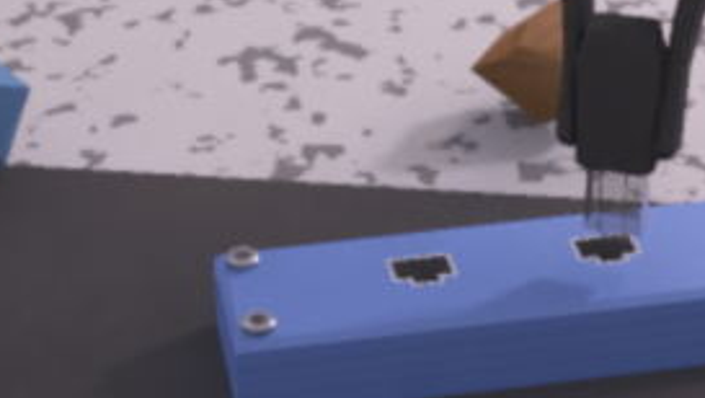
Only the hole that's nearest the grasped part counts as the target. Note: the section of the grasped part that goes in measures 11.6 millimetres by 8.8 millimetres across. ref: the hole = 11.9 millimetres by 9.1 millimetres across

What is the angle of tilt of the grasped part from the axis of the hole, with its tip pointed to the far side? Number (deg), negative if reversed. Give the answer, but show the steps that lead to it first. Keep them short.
If it were straight, the grasped part would be seen about 58° from end-on
It's seen about 62° from end-on
Its tail end leans 62 - 58 = 4° to the far side, so its tip points to the near side
So: -4

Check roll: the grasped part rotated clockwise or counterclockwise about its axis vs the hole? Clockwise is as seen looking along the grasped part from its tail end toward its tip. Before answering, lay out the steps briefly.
Across its tip, its midline runs from [587, 221] to [644, 230]
Matched to the hole, that would run from [588, 228] to [643, 223]
So it's rolled about 29° clockwise
So: clockwise

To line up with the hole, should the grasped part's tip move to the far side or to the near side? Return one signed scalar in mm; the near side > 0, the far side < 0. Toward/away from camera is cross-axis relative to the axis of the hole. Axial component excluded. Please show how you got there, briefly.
Tip at [616, 226], hole at [605, 246]
Gap along the axis ≈ 9.3 mm
Pushed straight in, it lands at [614, 264]
Its miss has a component of 17.9 px to the near side
Scale that way ≈ 2.68 px/mm
Offset = 17.9 / 2.68 = 6.7 mm
So: -6.7

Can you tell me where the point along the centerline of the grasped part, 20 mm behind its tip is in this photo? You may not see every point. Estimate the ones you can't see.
[619, 137]

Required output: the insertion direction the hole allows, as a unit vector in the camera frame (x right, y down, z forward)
[0.04, 0.91, 0.41]

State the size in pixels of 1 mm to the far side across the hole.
2.6
